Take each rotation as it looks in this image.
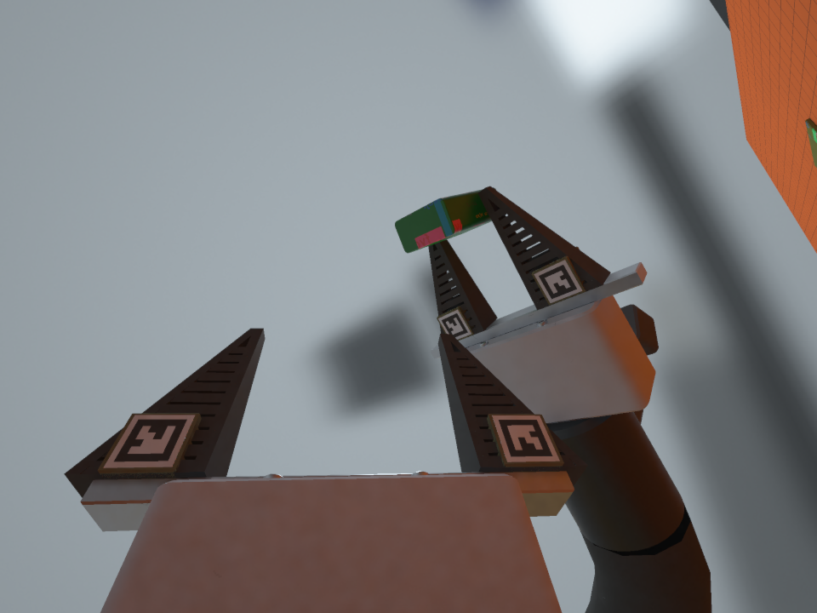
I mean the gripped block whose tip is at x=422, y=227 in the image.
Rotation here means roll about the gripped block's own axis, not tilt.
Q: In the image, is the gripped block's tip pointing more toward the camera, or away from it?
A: toward
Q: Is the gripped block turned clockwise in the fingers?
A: yes
